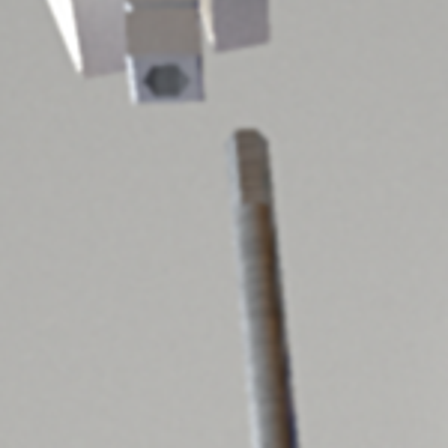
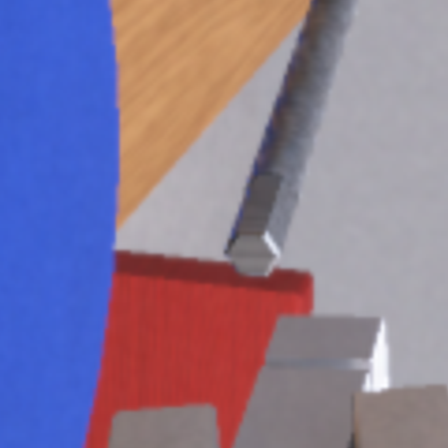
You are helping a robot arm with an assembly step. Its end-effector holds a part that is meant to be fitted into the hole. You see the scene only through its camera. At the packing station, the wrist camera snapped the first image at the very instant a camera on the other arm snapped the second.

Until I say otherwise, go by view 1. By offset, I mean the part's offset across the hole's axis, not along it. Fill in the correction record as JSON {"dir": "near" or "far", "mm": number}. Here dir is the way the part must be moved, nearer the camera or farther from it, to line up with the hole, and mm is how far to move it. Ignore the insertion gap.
{"dir": "far", "mm": 2.6}

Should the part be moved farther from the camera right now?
Yes

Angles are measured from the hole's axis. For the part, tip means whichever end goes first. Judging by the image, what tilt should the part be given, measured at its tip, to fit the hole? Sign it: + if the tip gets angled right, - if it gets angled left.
2°

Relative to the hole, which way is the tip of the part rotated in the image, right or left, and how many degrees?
Left, 2 degrees

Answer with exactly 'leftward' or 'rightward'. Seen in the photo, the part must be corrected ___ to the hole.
leftward

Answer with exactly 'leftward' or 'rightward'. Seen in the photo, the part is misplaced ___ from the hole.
rightward

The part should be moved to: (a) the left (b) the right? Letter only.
a
